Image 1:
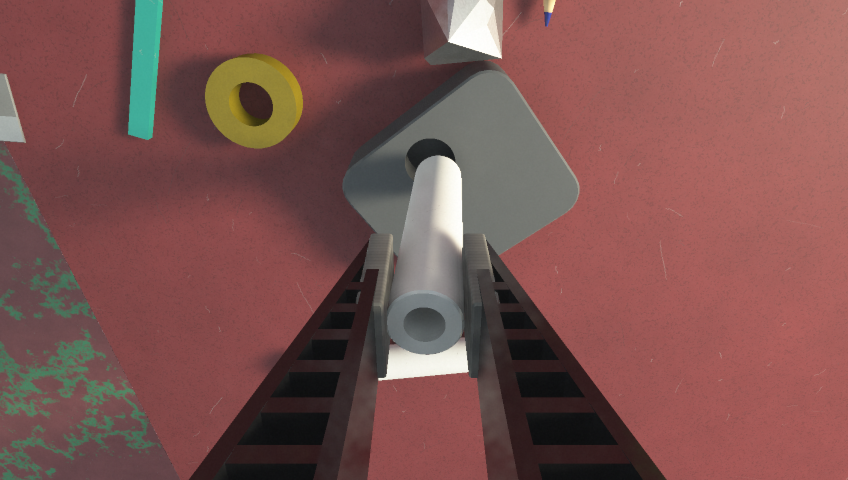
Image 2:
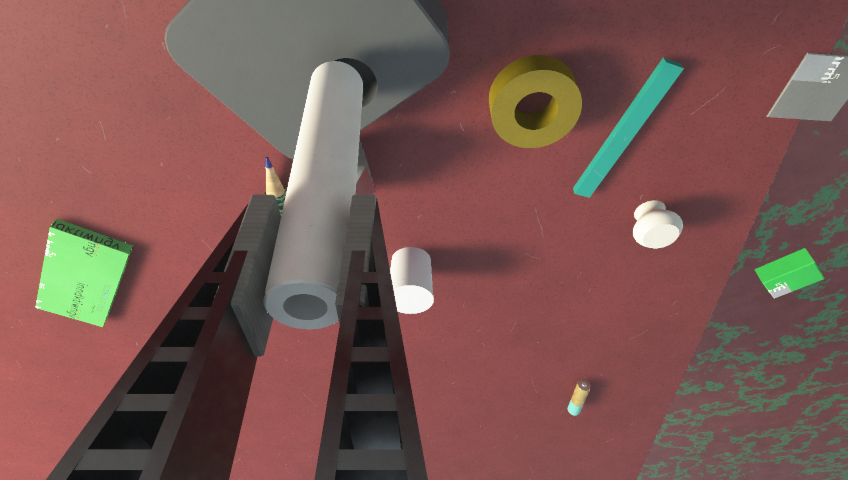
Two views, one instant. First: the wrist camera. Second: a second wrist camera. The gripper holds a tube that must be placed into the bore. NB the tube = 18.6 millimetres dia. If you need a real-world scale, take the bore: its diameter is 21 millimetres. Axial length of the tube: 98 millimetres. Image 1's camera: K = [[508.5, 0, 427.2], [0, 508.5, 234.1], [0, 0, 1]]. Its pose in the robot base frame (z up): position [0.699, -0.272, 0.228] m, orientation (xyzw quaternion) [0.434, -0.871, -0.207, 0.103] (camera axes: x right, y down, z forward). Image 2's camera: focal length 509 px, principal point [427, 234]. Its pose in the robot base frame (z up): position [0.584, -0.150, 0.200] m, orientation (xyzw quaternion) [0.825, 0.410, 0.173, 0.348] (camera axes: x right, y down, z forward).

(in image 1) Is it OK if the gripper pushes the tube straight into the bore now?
No. Tilt the tube's back end 3 degrees right, pivoting on its tip. Move the tube 3 mm left and 4 mm to the near side. Then slide it straight in.
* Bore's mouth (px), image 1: [430, 163]
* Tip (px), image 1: [438, 177]
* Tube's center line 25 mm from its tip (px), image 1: [435, 202]
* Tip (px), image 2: [337, 85]
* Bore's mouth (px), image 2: [349, 84]
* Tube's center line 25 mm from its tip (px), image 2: [331, 124]
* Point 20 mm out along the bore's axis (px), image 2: [343, 113]
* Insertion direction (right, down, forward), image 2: [0.00, -0.72, 0.70]
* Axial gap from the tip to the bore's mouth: 7 mm
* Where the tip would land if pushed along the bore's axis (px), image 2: [339, 75]
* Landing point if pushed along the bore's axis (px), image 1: [437, 171]
